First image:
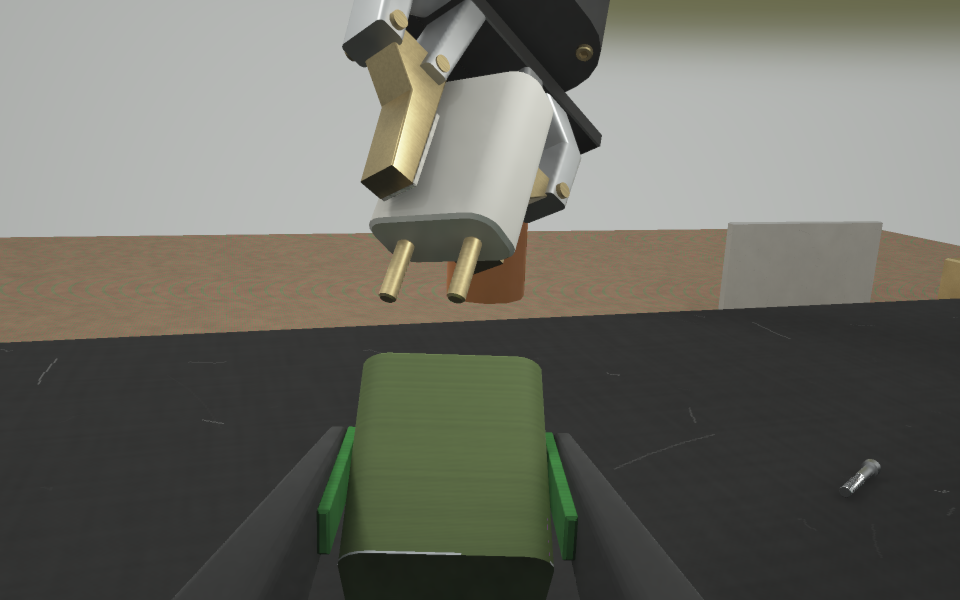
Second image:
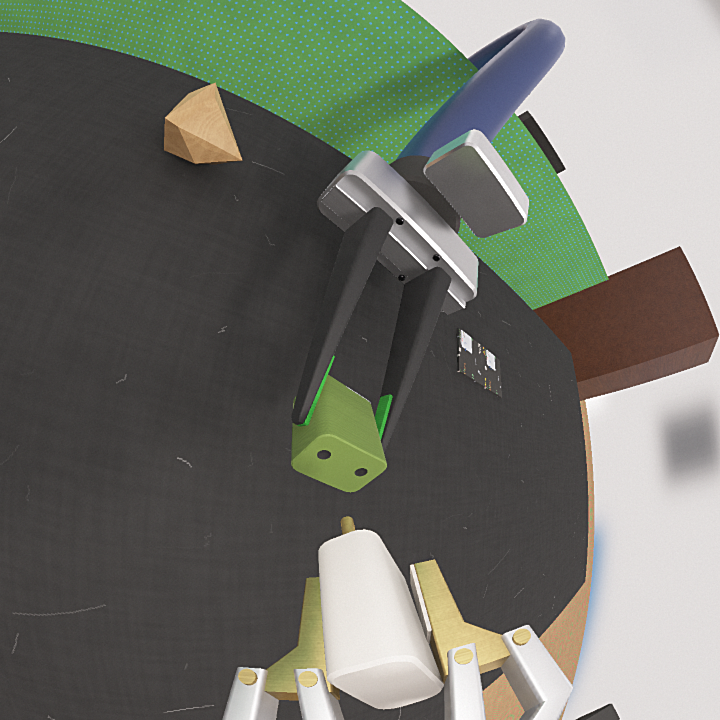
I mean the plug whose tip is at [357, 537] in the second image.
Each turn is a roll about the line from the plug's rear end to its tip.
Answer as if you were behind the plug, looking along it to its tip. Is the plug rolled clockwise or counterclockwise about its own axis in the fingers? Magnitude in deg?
Counterclockwise, 16 deg
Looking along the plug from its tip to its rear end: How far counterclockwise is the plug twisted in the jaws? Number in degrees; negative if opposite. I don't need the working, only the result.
-16
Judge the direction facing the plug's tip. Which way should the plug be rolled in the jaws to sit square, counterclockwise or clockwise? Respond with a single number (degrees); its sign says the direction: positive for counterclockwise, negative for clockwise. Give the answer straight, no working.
16
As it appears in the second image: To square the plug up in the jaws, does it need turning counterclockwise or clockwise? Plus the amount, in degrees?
Clockwise, 16 deg
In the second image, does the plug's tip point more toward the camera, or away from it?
Away
